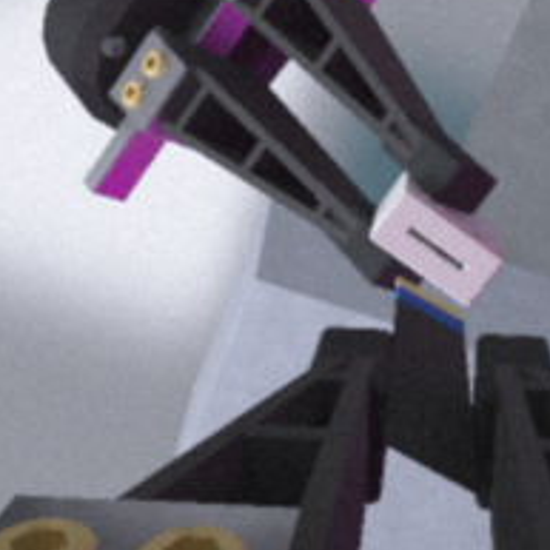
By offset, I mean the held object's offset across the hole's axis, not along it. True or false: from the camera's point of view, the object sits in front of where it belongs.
False

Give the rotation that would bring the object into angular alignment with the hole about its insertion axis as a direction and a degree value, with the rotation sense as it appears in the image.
clockwise 6 deg

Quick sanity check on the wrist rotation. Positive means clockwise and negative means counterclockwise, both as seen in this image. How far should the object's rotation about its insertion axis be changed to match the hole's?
6°

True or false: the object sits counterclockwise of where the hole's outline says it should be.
True.

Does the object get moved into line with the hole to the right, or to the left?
right

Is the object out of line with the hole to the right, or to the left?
left

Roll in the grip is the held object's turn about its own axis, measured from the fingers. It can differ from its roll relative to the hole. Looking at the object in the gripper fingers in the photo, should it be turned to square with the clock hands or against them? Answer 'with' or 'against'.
against

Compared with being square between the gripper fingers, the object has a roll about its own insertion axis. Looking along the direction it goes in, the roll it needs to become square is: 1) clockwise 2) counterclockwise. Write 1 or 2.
2
